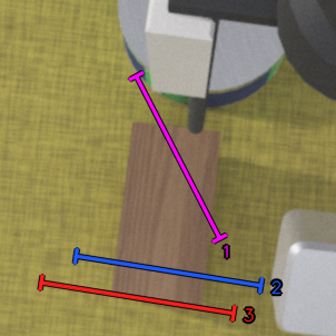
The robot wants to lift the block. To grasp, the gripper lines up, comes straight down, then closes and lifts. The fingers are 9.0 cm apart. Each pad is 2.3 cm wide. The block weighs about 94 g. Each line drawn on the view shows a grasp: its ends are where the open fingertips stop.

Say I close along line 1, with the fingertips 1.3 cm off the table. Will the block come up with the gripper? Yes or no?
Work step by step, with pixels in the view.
Open fingertips: (136, 76) and (219, 238)
Way in: a finger hits the block at (207, 246).
Answer: No
